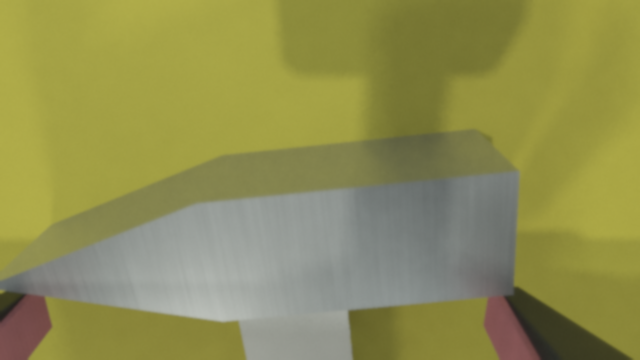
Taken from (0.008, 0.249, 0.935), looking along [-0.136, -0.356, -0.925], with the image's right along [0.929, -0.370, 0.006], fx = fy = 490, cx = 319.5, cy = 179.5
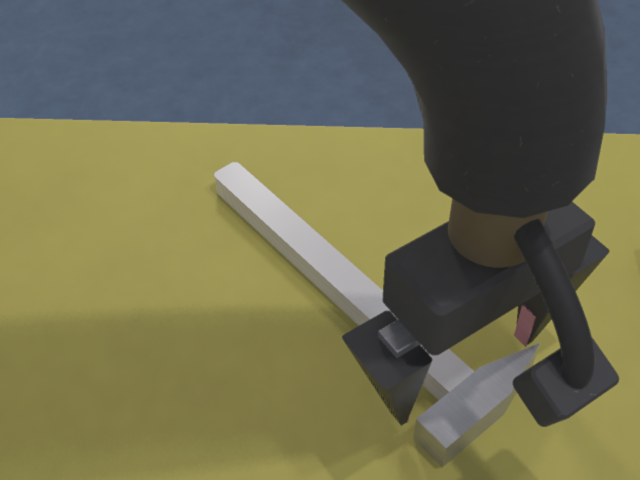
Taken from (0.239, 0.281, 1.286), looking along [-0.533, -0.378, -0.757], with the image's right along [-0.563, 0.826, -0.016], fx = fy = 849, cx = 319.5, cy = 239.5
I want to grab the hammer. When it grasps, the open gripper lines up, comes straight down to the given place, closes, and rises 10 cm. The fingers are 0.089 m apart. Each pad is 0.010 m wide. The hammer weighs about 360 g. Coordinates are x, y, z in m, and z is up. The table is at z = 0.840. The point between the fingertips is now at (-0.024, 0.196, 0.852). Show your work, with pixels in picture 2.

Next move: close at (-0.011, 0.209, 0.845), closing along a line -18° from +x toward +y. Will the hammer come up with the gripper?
Open fingertips: (415, 454) and (525, 370)
Their height above the table: 0.005 m
Way in: a finger hits the hammer at (532, 355).
Answer: No
